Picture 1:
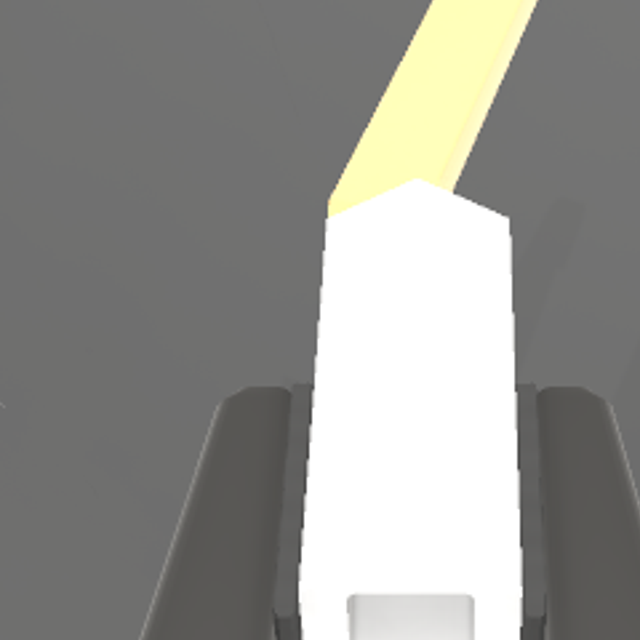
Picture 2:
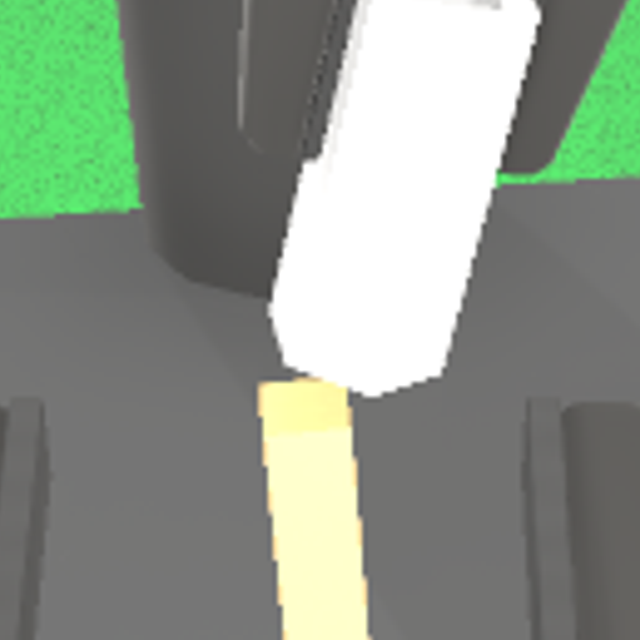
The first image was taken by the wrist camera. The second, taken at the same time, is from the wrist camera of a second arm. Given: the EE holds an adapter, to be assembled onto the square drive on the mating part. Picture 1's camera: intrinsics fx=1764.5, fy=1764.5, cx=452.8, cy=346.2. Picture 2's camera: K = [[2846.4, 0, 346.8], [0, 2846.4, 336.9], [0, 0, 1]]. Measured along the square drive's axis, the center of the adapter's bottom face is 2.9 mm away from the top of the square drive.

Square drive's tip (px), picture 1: x=370, y=243
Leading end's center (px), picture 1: x=419, y=254
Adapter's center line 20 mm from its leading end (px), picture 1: x=414, y=487
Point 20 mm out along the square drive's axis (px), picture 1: x=269, y=452
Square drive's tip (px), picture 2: x=304, y=405
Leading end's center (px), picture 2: x=353, y=345
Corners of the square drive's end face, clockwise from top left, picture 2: x=259, y=384, x=344, y=375, x=351, y=428, x=263, y=436
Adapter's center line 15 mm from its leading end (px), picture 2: x=398, y=171
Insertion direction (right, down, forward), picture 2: [0.07, 0.81, 0.59]
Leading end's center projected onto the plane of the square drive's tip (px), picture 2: x=356, y=376
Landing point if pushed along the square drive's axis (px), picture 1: x=431, y=227
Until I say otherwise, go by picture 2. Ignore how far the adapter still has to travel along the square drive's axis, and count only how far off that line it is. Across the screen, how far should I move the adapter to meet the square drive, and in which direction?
4 mm to the left
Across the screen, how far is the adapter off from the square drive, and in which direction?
4 mm to the right
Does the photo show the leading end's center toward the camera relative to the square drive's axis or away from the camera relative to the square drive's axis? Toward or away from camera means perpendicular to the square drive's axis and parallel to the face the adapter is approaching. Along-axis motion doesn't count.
Away
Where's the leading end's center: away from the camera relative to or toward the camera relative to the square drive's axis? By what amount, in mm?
Away, 3 mm
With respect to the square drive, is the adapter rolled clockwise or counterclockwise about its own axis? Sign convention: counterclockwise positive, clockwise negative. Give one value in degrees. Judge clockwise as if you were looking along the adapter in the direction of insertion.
7
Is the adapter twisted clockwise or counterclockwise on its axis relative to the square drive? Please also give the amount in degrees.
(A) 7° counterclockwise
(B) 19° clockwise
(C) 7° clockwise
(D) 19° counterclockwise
A
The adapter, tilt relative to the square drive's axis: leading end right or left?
Left
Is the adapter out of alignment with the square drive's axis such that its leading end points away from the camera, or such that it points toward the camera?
Toward
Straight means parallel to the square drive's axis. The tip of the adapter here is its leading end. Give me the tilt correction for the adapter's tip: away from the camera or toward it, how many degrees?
Away from the camera, 2°
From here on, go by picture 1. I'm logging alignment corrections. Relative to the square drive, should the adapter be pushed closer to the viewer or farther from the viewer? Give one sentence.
It should be pushed farther from the viewer.
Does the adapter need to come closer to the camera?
No.
